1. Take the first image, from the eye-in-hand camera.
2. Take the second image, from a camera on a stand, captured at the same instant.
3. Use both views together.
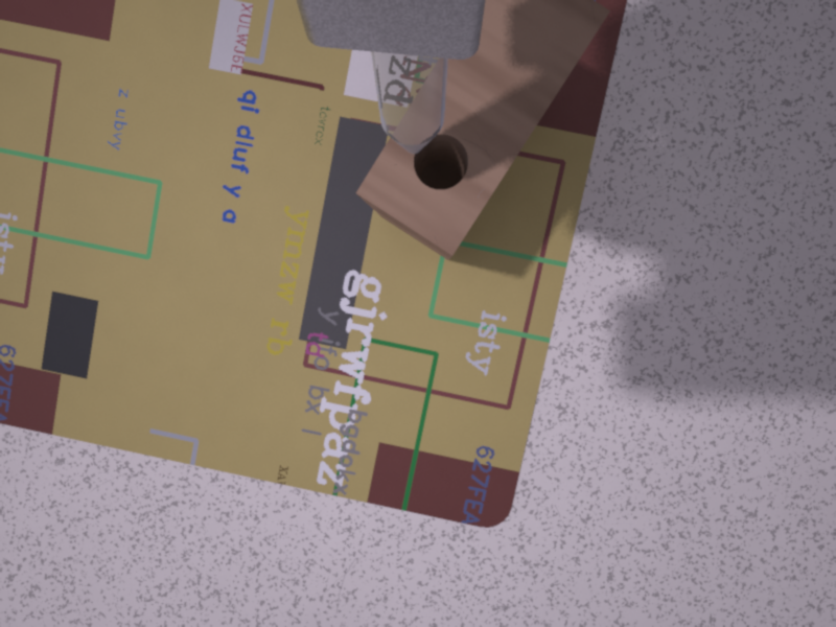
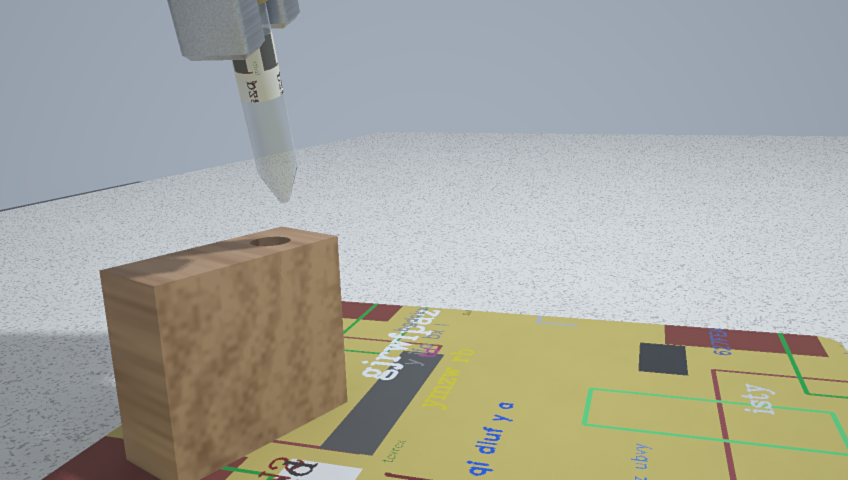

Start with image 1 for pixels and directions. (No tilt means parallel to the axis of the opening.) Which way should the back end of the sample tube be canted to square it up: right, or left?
It should be canted left.

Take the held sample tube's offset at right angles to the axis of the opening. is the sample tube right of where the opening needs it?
no

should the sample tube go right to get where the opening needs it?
yes

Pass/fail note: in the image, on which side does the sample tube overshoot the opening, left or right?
Left

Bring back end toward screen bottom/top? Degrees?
Toward screen bottom, 18.2°
